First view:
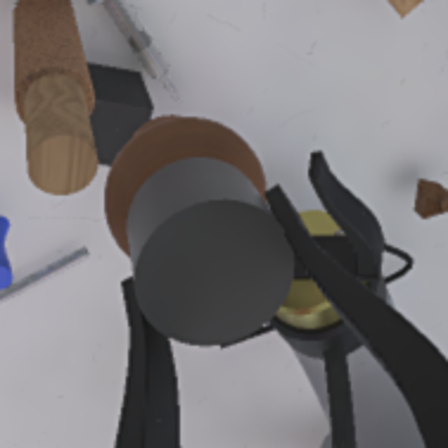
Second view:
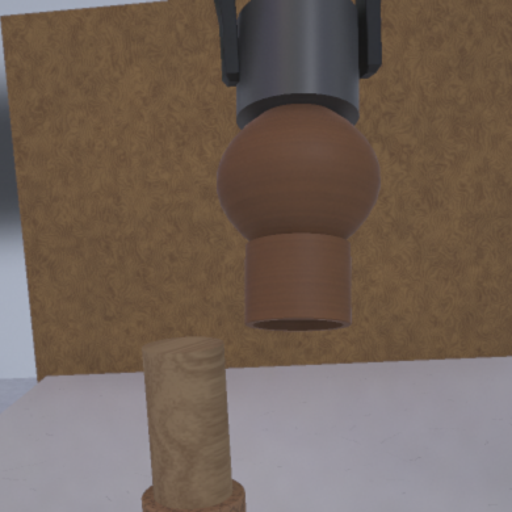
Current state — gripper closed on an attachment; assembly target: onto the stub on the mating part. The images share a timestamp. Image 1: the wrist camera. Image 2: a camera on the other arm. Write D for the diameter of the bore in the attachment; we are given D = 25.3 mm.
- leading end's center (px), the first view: (169, 157)
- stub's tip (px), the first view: (62, 166)
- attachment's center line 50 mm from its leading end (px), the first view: (190, 209)
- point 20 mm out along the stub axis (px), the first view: (66, 200)
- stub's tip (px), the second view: (182, 344)
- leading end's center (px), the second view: (297, 325)
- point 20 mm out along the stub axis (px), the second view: (178, 279)
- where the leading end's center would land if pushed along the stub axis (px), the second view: (298, 348)
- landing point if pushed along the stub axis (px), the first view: (165, 147)
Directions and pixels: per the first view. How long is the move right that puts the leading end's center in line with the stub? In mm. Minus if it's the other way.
-36.6
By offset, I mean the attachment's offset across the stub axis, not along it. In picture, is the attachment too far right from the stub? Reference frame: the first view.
Yes
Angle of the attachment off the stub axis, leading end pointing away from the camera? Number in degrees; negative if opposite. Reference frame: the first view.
17
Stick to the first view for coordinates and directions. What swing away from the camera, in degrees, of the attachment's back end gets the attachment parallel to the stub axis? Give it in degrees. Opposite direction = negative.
17
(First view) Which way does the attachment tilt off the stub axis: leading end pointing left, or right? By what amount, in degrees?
right, 2 deg
